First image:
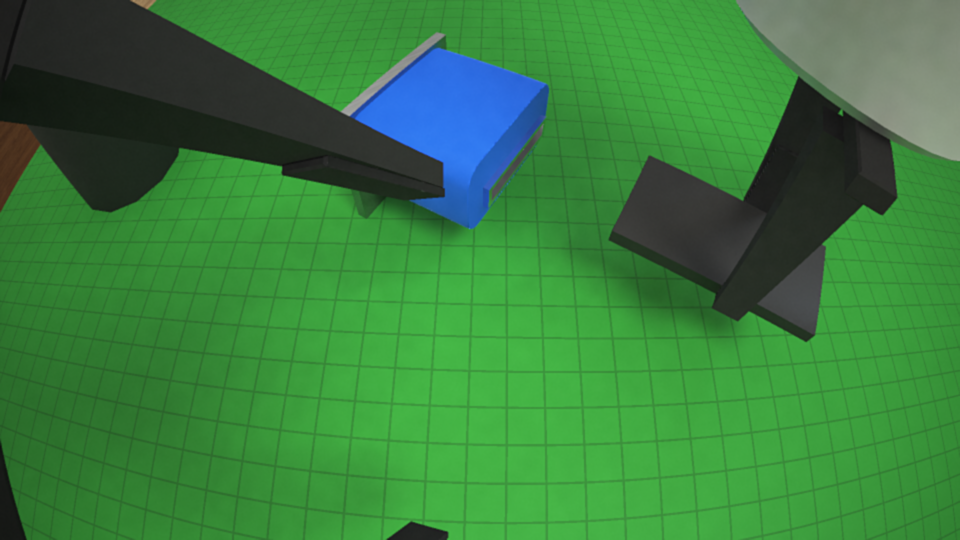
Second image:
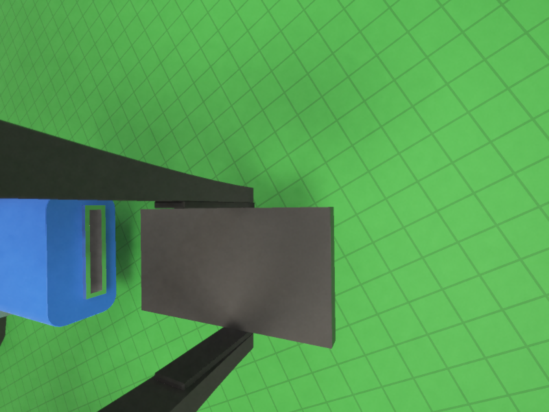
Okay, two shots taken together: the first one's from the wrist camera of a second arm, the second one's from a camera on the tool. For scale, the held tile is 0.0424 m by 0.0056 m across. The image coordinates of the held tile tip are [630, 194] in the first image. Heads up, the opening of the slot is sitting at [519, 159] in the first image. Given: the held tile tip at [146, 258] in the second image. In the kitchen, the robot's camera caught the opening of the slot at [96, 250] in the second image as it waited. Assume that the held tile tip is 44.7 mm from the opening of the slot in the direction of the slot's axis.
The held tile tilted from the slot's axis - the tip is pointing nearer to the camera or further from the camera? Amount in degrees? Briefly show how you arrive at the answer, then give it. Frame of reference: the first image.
If it were straight, the held tile would be seen about 88° from end-on
It's seen about 88° from end-on
Its back end leans 88 - 88 = 0°
Answer: 0°
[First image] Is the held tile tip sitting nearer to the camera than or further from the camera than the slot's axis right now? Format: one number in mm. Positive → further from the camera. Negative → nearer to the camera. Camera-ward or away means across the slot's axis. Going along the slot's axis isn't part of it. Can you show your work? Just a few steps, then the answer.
The first image: tip at [630, 194], slot at [519, 159]
The second image: tip at [146, 258], slot at [96, 250]
Let g be the gap along the axis, d the offset away from the first image's camera, and s the offset downward in the first image
s ≈ -5.1 mm
In the first image it looks 41.6 mm out along the axis: 0.96 g + 0.28 d = 41.6
In the second image it looks 1.4 mm across the axis (down is positive): -0.84 d + 0.55 s = 1.4
Solving: g = 44.8 mm, d = -5.0 mm
Answer: -5.0
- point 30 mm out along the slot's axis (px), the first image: [589, 190]
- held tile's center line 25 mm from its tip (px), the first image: [692, 224]
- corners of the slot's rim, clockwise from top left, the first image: [543, 123], [541, 134], [491, 201], [492, 190]
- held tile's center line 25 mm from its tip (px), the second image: [192, 262]
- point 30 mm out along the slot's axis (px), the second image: [136, 254]
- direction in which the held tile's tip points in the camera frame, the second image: [-0.91, 0.01, 0.41]
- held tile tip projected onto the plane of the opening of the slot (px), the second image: [81, 252]
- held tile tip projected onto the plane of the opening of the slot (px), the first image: [520, 146]
